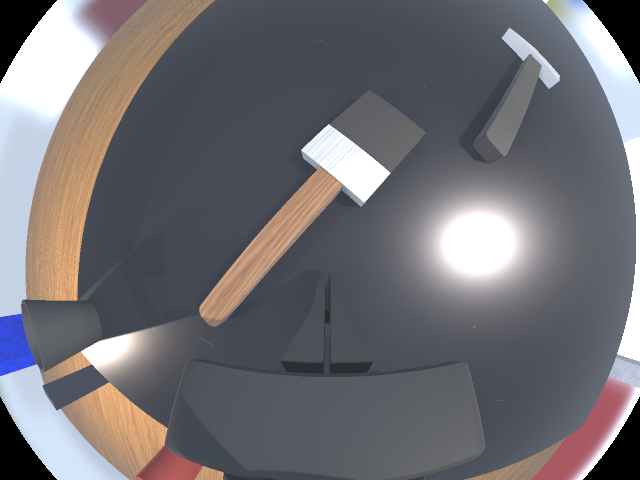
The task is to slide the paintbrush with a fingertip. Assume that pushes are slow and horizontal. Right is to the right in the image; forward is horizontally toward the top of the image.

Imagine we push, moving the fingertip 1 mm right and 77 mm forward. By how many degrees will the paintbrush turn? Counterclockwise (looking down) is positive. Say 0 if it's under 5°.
0

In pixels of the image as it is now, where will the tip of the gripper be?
(329, 156)

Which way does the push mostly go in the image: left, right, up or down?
up

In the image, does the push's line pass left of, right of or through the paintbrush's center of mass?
Through it
